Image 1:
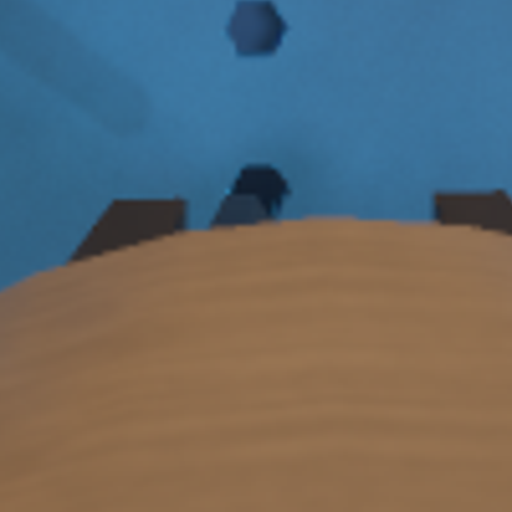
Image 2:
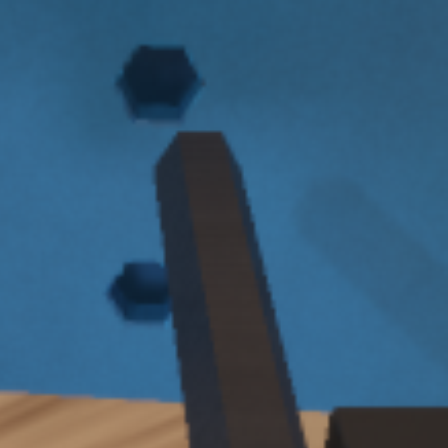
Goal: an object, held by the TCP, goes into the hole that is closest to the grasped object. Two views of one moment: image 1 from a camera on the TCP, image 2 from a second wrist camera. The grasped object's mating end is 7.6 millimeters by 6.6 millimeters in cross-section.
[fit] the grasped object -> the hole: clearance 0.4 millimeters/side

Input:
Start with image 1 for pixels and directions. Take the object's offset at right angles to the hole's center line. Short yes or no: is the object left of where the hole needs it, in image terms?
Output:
Yes

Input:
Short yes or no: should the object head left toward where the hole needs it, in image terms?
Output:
No
